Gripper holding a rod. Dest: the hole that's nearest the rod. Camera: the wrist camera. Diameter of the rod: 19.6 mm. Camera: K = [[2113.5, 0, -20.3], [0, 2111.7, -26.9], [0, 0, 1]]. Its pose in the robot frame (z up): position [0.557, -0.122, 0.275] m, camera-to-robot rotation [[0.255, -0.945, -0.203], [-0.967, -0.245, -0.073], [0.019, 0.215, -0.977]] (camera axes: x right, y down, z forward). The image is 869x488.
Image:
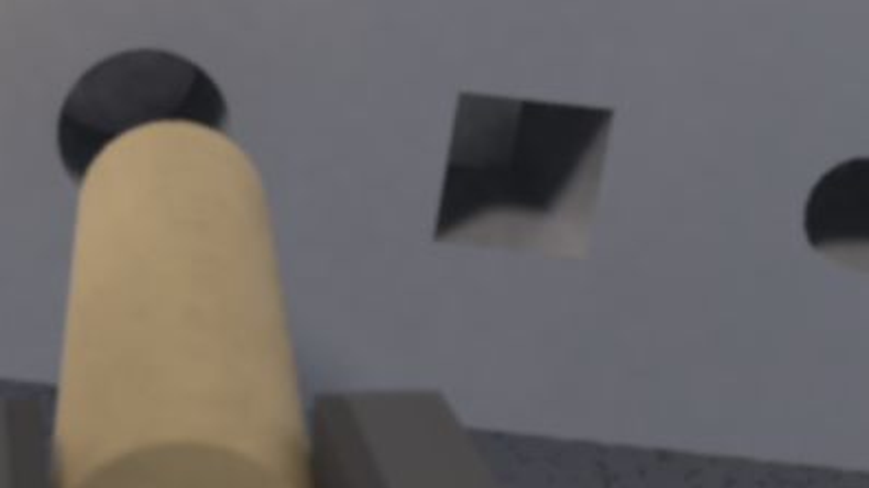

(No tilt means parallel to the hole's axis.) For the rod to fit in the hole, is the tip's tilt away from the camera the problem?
Yes

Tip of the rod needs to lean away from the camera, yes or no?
No

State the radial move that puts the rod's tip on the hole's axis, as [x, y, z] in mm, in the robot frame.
[-0.2, 0.1, 0.0]

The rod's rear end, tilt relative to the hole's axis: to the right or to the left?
left

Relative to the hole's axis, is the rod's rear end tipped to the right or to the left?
left

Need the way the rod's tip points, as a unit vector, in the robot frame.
[0.02, -0.10, -1.00]

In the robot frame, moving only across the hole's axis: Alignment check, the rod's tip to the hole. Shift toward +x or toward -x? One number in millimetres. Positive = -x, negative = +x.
0

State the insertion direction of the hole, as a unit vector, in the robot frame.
[0.00, 0.00, -1.00]
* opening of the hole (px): (144, 133)
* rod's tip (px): (172, 212)
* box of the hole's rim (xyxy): [56, 48, 231, 216]
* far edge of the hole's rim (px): (170, 211)
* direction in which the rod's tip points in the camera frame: [0.08, -0.21, 0.98]
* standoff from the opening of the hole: 29 mm
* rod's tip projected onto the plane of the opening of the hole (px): (145, 131)
